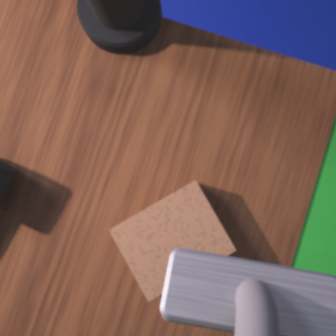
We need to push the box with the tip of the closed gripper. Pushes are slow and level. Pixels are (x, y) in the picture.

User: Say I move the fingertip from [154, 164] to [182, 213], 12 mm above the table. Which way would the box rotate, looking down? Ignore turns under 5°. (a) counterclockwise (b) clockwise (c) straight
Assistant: b
